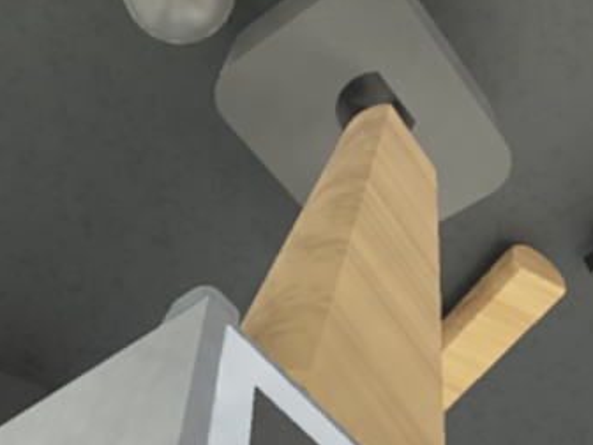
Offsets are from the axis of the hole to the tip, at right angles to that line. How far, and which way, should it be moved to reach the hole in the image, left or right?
2.0 mm left
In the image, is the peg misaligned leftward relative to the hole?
No
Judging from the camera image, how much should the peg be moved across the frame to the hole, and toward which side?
2.0 mm toward the left
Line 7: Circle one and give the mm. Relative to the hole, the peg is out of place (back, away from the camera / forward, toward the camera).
Forward, toward the camera, 5.1 mm
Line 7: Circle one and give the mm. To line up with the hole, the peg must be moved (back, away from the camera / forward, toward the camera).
Back, away from the camera, 5.1 mm
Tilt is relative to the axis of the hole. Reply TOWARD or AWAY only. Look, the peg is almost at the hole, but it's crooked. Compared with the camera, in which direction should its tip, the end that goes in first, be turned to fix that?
TOWARD
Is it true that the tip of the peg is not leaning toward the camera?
Yes
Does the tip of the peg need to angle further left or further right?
Further left
